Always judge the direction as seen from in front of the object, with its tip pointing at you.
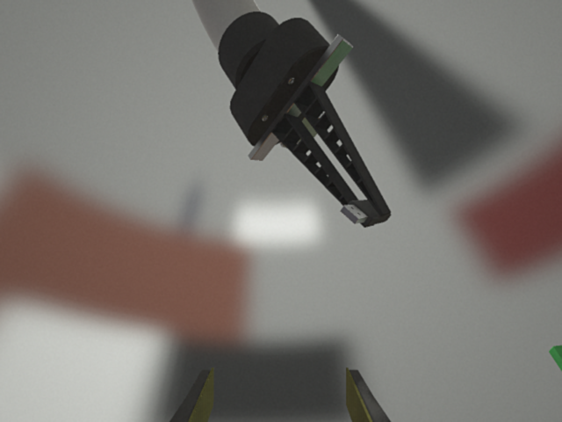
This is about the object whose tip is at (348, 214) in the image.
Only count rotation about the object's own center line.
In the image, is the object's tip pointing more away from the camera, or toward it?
Toward
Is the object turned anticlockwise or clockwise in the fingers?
Anticlockwise
